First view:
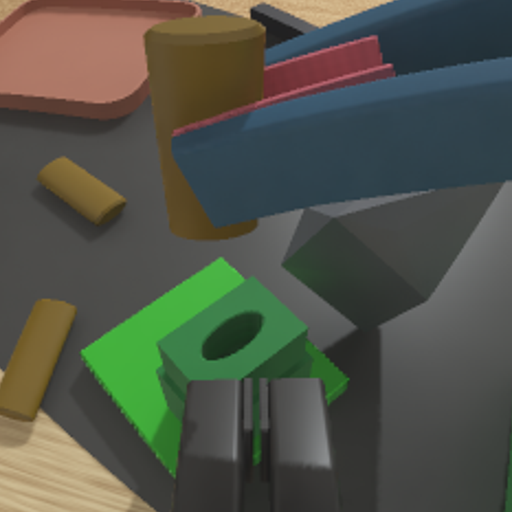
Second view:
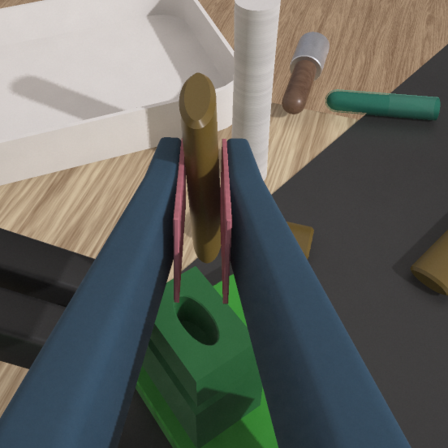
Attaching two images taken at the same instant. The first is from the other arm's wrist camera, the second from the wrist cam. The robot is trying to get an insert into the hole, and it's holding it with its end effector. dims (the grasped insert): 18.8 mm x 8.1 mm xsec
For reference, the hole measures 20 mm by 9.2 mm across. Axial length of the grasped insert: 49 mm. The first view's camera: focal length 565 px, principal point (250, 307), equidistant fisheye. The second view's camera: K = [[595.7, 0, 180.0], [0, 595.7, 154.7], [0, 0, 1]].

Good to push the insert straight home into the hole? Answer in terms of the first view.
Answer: No. Roll the insert 36° anticlockwise, as seen from its back end. Shift the insert 2 mm to the right and 4 mm nearer to the camera. Then slide it straight in.
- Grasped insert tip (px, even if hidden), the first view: (214, 229)
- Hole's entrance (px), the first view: (232, 335)
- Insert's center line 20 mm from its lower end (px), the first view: (210, 161)
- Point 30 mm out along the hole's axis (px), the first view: (227, 265)
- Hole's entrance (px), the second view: (195, 319)
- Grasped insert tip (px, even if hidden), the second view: (207, 237)
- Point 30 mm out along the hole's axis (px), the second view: (193, 261)
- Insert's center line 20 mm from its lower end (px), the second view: (203, 187)
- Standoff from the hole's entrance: 38 mm
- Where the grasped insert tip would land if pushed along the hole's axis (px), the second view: (208, 312)
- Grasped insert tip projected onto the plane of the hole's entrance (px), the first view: (222, 323)
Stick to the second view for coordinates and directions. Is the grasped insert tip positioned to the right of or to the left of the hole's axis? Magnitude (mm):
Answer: 4 mm right
